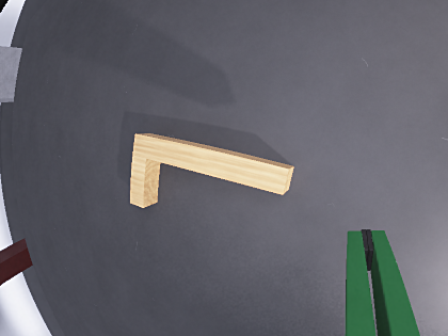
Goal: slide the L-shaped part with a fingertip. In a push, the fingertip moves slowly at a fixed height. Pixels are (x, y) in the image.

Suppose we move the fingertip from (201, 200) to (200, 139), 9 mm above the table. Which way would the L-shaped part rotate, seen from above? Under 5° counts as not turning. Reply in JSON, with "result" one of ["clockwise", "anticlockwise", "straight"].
{"result": "anticlockwise"}
